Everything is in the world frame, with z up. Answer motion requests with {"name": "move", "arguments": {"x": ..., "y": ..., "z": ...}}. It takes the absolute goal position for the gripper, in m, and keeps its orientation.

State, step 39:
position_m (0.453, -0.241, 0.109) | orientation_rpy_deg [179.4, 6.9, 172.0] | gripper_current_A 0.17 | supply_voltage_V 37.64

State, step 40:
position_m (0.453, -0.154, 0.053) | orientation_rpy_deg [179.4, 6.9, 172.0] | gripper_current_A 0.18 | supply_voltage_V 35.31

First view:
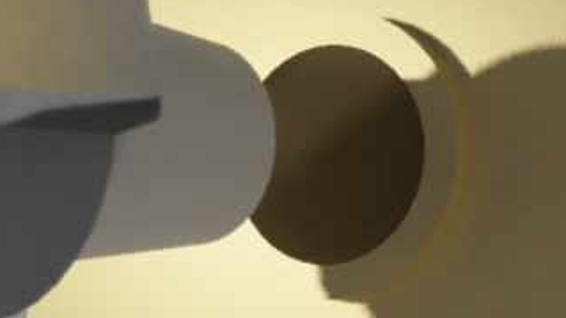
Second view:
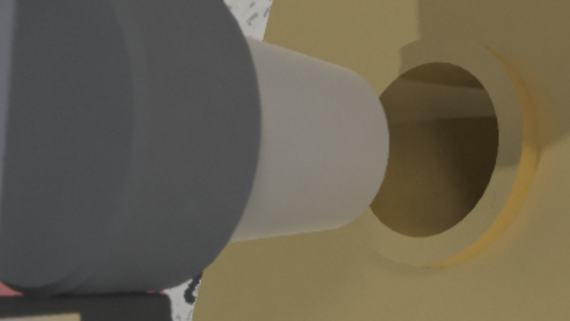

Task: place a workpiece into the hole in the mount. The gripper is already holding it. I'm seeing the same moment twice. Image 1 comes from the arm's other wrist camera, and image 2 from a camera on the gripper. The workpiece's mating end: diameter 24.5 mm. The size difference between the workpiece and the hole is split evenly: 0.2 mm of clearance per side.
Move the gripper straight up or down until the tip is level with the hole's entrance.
{"name": "move", "arguments": {"x": 0.453, "y": -0.154, "z": 0.033}}
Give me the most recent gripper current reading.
0.18 A
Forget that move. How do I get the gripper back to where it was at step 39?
{"name": "move", "arguments": {"x": 0.453, "y": -0.241, "z": 0.109}}
